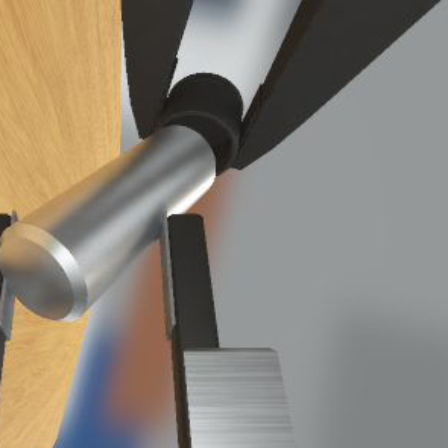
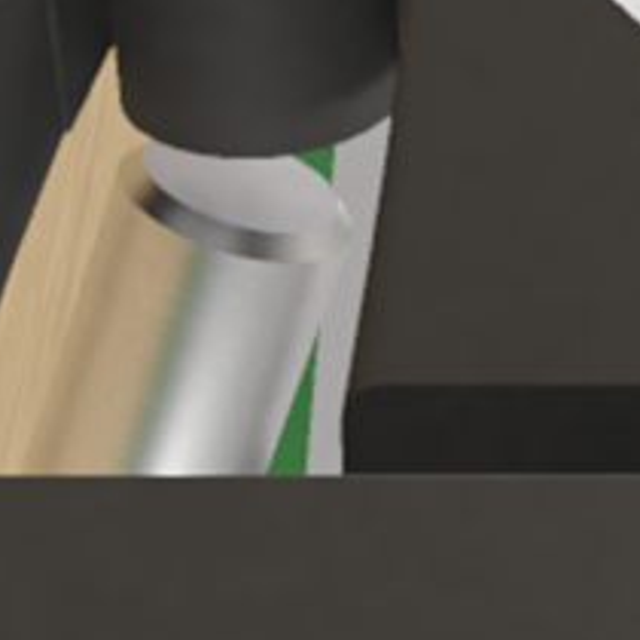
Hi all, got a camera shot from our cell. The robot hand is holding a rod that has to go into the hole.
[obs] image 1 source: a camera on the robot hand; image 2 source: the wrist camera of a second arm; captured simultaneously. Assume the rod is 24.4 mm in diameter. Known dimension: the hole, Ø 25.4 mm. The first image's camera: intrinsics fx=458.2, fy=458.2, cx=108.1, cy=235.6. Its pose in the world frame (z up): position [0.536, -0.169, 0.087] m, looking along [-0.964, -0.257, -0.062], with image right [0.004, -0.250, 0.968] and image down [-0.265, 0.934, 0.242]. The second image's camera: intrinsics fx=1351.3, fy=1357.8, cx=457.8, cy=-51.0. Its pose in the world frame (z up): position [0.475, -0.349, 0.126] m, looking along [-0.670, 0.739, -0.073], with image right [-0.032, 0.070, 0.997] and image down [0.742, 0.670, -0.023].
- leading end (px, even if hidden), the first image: (181, 161)
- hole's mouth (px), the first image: (193, 148)
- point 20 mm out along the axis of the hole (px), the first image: (183, 187)
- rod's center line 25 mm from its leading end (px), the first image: (143, 192)
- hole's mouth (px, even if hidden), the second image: (265, 86)
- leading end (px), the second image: (243, 179)
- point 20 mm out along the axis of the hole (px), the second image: (275, 257)
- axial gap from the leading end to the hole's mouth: 9.8 mm
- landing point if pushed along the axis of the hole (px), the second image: (237, 92)
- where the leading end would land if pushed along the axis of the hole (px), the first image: (187, 143)
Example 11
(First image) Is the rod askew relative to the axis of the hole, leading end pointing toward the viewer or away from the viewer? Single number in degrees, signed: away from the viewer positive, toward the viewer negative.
11
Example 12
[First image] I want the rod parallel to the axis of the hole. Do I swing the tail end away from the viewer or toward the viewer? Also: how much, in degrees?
11° away
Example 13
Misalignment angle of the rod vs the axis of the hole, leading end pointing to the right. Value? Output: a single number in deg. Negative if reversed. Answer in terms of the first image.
18
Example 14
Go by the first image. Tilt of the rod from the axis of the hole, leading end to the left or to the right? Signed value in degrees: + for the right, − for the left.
18
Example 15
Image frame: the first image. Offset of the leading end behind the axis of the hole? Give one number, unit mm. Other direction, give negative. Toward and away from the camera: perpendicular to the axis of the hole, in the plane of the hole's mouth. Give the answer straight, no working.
-1.5
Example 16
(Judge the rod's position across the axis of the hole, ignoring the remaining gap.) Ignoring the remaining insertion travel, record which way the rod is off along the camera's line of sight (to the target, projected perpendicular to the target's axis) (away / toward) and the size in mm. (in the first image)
Toward, 1.5 mm
